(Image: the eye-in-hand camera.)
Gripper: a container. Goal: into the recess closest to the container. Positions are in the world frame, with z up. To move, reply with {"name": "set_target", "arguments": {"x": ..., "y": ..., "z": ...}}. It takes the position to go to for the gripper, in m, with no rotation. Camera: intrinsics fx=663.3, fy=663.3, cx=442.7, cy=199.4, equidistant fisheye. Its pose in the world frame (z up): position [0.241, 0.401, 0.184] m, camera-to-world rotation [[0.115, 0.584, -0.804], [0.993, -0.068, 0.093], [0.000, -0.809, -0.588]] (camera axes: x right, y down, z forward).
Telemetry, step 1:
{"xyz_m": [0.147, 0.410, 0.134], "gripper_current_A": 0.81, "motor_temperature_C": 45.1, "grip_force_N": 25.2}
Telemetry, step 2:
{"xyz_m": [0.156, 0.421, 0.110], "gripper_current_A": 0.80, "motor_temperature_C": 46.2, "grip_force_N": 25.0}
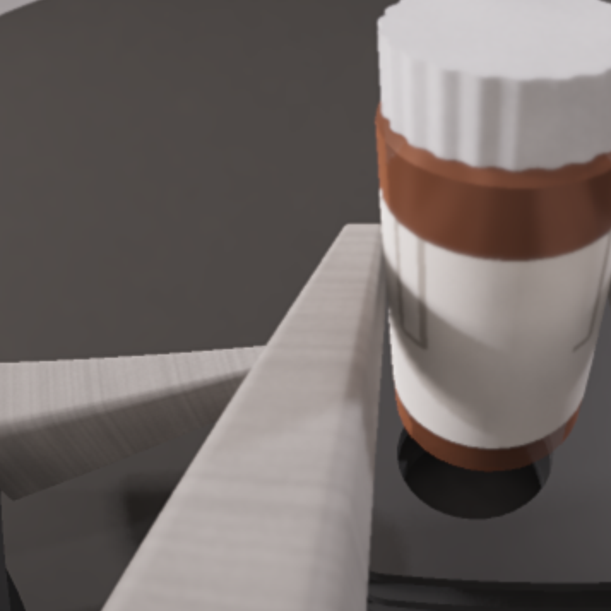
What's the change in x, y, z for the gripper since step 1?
[0.009, 0.011, -0.024]
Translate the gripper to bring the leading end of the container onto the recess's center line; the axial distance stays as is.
{"name": "set_target", "arguments": {"x": 0.148, "y": 0.421, "z": 0.110}}
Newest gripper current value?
0.80 A
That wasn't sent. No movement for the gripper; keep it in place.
{"name": "set_target", "arguments": {"x": 0.156, "y": 0.421, "z": 0.110}}
